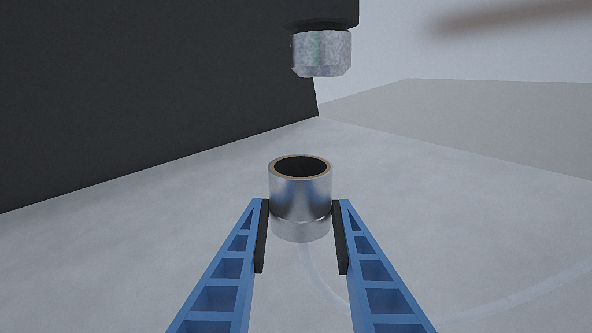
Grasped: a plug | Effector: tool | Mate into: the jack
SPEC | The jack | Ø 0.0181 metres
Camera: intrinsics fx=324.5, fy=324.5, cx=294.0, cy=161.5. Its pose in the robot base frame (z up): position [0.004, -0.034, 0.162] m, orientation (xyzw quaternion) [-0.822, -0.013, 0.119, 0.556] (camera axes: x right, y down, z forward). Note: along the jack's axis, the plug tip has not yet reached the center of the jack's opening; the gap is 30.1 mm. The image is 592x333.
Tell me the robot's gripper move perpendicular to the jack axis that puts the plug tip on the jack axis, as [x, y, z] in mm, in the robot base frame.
[-6.5, 2.5, 1.2]
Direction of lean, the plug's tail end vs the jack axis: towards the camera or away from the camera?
away
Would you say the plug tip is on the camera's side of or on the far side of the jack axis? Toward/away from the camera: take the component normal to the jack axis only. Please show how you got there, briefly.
Leading end at (321, 76), jack at (300, 165)
Gap along the axis ≈ 30.1 mm
Pushed straight in, it lands at (318, 170)
Its miss has a component of 3.8 px towards the camera
Scale that way ≈ 1.2 px/mm
Offset = 3.8 / 1.2 = 3.2 mm
Answer: camera's side
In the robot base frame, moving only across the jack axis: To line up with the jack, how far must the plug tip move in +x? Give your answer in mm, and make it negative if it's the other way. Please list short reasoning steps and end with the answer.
Move right ≈ -6.3 mm, along [0.98, 0.11, -0.18]
Move away from the camera ≈ 3.2 mm, along [-0.11, 0.99, 0.02]
x: -6.3 × 0.98 + 3.2 × -0.11 = -6.5 mm
Answer: -6.5
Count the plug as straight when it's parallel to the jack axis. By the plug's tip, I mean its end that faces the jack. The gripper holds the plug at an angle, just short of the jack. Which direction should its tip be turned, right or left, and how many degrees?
Left, 2 degrees
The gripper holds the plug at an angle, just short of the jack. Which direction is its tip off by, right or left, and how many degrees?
Right, 2 degrees
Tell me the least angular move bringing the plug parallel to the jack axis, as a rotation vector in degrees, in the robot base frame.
[9, 3, -2]
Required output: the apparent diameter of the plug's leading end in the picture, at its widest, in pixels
42 px
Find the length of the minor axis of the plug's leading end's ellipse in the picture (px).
2 px
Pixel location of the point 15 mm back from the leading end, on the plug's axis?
(320, 22)
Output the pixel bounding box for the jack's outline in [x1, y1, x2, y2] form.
[273, 156, 326, 177]
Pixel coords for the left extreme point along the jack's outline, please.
(273, 165)
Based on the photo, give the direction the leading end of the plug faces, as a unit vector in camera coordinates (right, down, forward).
[0.03, 0.98, 0.22]
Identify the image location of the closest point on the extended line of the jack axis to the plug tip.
(300, 75)
